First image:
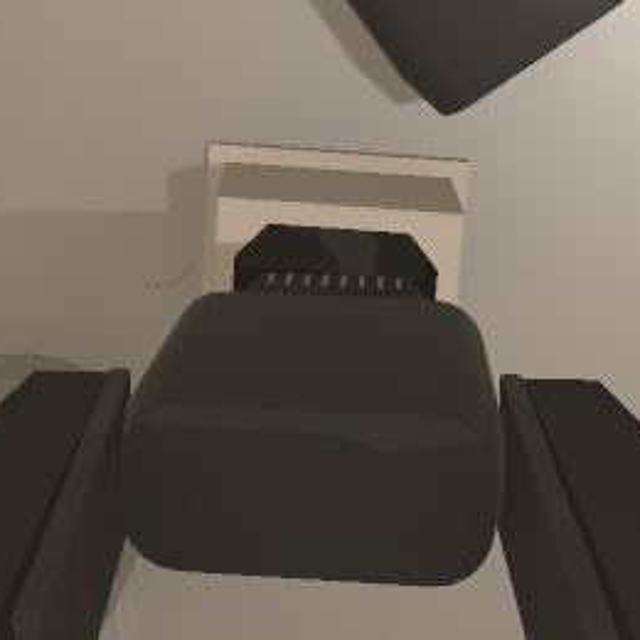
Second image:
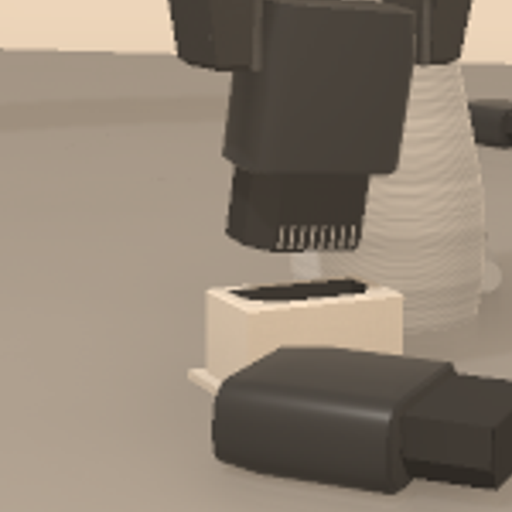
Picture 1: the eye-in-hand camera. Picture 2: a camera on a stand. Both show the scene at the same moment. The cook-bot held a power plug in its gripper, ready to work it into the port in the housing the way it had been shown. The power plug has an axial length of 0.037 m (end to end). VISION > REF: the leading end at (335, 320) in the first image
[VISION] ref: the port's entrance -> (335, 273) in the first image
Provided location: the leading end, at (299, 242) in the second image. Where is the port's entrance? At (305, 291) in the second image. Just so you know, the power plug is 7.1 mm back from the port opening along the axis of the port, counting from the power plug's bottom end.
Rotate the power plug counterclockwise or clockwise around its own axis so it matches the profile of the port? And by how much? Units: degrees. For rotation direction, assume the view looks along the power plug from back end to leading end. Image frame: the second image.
Clockwise, 4 degrees
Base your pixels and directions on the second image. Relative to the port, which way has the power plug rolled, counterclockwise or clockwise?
Counterclockwise
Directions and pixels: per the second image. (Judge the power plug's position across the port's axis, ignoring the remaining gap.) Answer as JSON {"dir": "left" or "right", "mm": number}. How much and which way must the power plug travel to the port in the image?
{"dir": "right", "mm": 1.0}
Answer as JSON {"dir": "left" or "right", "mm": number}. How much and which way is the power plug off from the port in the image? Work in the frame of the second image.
{"dir": "left", "mm": 1.0}
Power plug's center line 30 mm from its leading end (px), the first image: (312, 450)
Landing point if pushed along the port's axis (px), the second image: (298, 288)
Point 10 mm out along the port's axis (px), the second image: (306, 226)
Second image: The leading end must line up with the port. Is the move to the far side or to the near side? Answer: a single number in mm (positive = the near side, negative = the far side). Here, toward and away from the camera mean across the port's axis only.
1.8
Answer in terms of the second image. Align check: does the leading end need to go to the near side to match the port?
Yes
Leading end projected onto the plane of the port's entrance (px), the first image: (334, 291)
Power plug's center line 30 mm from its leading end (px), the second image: (327, 48)
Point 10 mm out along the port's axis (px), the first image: (336, 313)
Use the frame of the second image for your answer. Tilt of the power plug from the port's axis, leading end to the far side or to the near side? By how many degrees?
Far side, 4 degrees
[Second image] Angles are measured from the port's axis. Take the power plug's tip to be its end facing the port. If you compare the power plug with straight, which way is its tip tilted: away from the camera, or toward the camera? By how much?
Away from the camera, 4 degrees
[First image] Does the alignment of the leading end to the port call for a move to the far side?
No
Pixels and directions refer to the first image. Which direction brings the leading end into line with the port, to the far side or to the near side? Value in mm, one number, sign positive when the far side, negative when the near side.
-2.0
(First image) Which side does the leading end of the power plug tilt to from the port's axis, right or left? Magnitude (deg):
Right, 4 degrees
